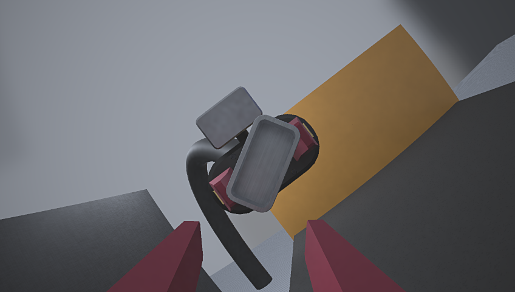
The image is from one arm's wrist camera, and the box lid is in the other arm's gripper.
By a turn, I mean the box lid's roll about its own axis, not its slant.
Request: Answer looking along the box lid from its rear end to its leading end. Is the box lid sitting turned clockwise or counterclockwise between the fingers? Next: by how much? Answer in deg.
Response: Clockwise, 31°
